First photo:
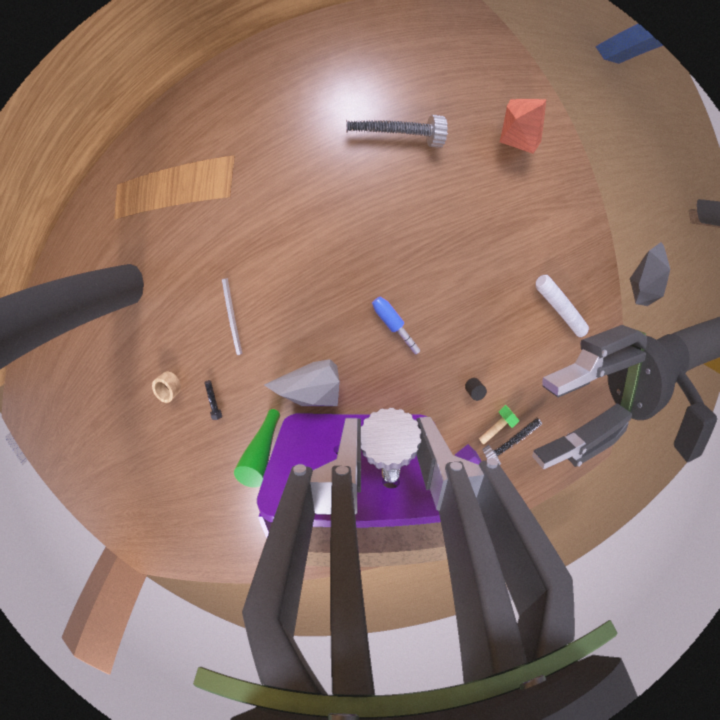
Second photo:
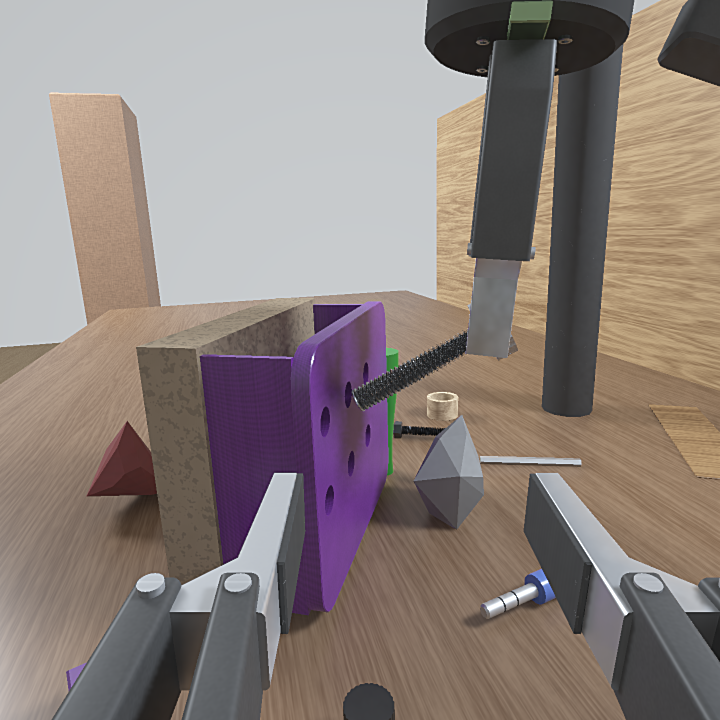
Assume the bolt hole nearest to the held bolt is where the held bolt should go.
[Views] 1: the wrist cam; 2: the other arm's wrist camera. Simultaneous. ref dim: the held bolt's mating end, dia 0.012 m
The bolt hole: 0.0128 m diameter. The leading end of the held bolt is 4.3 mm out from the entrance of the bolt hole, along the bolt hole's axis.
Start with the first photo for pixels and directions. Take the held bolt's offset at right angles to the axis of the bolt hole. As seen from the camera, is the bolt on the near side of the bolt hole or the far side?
far
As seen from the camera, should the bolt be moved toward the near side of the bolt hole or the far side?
near
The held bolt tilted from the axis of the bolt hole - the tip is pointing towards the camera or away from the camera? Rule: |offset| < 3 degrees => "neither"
Away
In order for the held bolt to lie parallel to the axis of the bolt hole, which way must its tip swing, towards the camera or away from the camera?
Towards
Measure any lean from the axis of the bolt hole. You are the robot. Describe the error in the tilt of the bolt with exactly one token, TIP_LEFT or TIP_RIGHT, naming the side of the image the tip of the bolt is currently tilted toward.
TIP_RIGHT
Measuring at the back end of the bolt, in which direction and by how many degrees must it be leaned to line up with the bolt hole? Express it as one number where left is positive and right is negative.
-2°
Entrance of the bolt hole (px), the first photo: x=391, y=481
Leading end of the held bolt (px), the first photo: x=390, y=474
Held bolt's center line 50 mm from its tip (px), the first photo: x=390, y=452
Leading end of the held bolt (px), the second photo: x=357, y=401
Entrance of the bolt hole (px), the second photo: x=348, y=394
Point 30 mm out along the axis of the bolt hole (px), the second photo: x=410, y=397
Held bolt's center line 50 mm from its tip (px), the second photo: x=450, y=350
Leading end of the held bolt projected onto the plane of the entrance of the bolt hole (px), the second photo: x=348, y=400
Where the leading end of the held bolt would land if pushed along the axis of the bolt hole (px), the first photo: x=390, y=478
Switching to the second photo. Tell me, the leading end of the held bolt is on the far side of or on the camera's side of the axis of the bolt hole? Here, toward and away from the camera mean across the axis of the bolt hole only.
Far side
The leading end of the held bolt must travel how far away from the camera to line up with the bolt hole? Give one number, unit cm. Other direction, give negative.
-0.11
